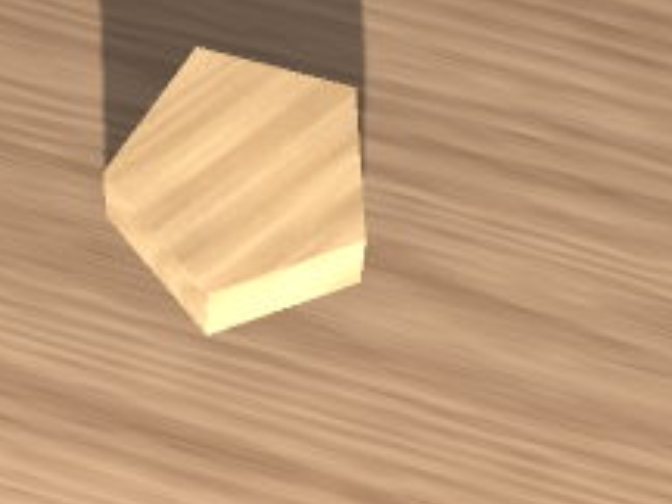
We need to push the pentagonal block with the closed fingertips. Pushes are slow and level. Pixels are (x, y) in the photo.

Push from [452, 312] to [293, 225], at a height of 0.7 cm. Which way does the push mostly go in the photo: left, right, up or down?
left

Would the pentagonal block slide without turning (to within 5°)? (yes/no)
yes
